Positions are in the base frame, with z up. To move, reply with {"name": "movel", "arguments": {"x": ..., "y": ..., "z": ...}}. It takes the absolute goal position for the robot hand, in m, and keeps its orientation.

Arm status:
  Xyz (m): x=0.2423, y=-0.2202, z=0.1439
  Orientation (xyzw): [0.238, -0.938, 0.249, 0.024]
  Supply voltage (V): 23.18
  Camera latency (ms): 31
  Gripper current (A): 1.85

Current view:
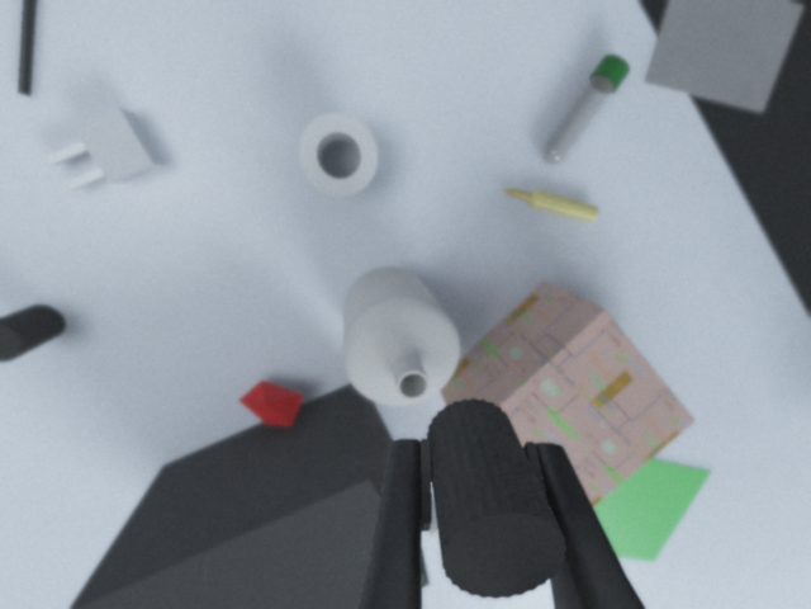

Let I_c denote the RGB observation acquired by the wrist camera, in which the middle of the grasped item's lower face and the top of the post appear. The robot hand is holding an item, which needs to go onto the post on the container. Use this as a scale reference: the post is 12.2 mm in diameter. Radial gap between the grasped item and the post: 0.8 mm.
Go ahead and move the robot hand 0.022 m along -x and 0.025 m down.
{"name": "movel", "arguments": {"x": 0.2203, "y": -0.2202, "z": 0.1189}}

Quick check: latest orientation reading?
[0.238, -0.938, 0.249, 0.024]

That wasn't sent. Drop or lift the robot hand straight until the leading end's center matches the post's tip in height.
{"name": "movel", "arguments": {"x": 0.2423, "y": -0.2202, "z": 0.0940}}
